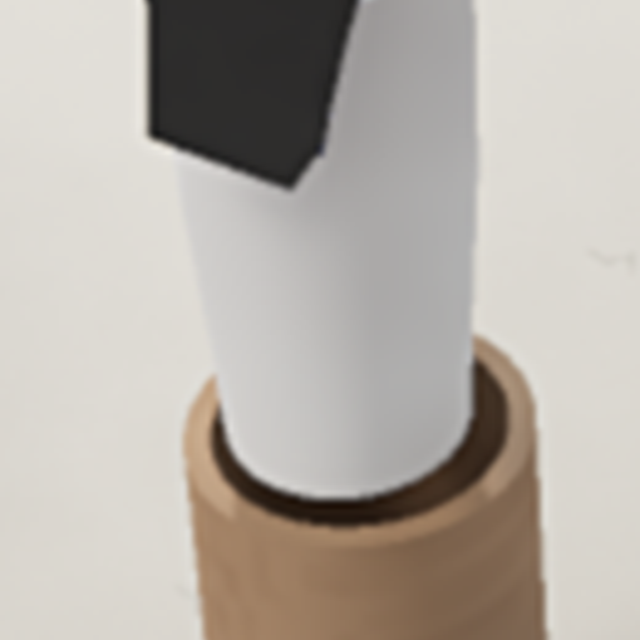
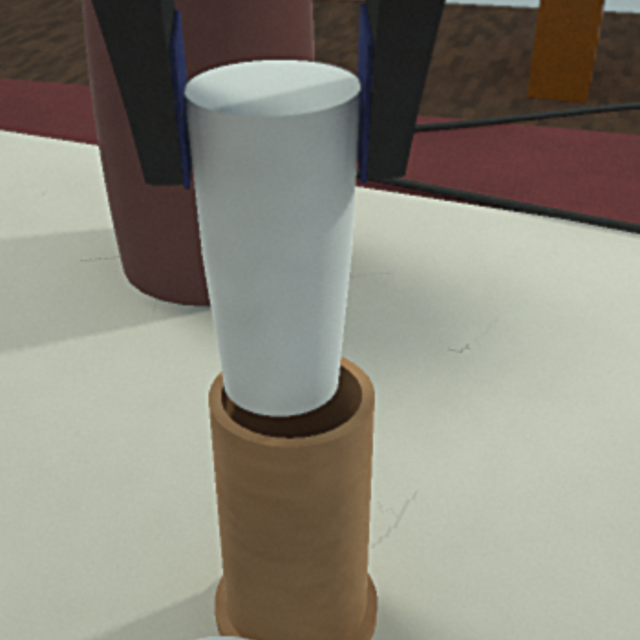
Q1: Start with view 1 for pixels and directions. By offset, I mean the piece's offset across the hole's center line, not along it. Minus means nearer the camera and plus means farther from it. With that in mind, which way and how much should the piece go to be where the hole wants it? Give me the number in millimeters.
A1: +1.3 mm
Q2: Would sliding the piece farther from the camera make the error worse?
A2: No
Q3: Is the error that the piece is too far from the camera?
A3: No
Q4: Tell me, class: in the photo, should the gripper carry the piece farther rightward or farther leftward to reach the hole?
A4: It should carry it farther rightward.
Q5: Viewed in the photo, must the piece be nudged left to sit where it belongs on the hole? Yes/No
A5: No
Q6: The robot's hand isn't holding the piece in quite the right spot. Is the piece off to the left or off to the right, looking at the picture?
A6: It's off to the left.
